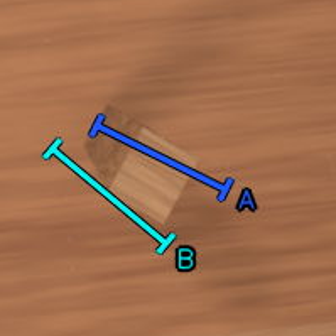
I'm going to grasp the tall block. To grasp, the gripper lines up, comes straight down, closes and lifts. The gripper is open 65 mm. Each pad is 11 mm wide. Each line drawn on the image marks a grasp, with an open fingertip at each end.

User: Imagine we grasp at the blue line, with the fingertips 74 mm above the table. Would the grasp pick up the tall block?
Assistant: Yes.
